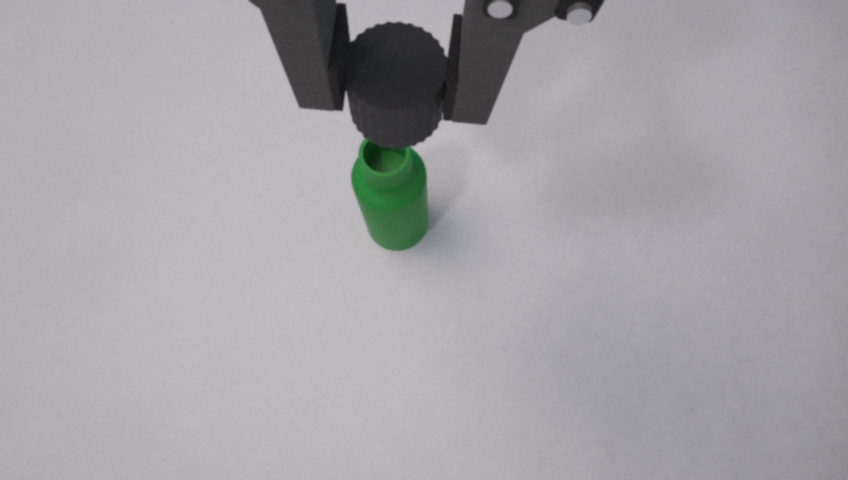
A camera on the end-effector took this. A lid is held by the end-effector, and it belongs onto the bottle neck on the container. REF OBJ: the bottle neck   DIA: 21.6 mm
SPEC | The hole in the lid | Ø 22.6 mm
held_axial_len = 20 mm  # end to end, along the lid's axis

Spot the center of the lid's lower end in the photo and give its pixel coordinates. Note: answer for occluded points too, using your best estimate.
(396, 107)
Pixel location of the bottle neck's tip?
(384, 152)
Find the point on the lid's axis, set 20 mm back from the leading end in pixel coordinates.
(395, 65)
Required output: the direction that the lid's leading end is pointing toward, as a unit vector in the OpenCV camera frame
[-0.03, 0.32, 0.95]
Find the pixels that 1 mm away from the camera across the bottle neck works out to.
2.2
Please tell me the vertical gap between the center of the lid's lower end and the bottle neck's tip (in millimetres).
65 mm
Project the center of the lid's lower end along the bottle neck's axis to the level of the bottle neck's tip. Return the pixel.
(406, 189)
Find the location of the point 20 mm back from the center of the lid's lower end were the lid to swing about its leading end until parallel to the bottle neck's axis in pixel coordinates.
(392, 67)
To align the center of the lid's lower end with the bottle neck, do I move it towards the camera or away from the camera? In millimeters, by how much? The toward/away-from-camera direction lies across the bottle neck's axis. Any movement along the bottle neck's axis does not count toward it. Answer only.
away, 18 mm
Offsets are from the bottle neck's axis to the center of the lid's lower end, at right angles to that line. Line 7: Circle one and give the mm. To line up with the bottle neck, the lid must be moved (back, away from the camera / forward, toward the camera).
Back, away from the camera, 18 mm
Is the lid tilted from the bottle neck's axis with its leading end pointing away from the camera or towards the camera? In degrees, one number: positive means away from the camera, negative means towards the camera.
-1.6
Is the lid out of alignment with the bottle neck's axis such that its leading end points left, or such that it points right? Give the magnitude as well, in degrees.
left, 2.9°
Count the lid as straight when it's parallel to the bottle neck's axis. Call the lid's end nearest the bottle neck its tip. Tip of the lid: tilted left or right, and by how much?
Left by 2.9°
